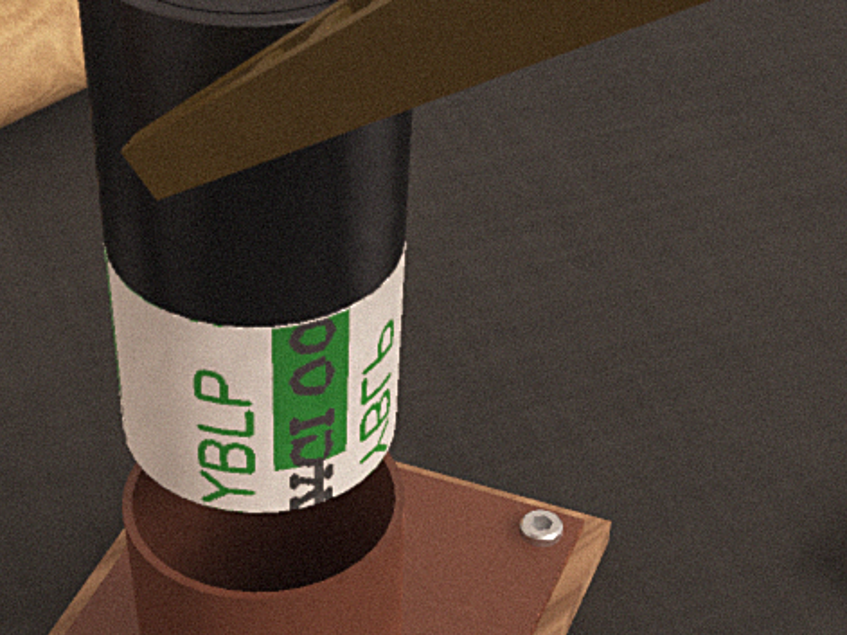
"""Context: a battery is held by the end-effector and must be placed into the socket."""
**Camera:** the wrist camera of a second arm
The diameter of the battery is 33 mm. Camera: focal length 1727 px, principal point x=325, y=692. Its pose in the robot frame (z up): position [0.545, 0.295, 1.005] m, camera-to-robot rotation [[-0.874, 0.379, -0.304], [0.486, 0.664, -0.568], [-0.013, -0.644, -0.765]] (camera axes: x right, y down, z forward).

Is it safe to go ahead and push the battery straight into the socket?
Yes. It's lined up and straight, so slide it straight in.

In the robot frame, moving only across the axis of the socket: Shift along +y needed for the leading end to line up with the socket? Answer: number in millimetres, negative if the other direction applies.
0.0

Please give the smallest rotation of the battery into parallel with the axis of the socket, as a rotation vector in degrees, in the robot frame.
[1, 1, 0]
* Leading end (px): x=259, y=418
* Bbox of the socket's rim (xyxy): [132, 409, 395, 592]
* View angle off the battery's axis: 48°
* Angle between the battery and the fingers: 51°
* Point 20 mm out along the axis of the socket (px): x=256, y=372
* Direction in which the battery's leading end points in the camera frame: [-0.01, 0.63, 0.78]
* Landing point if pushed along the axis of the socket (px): x=264, y=496
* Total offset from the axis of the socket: 0.1 mm
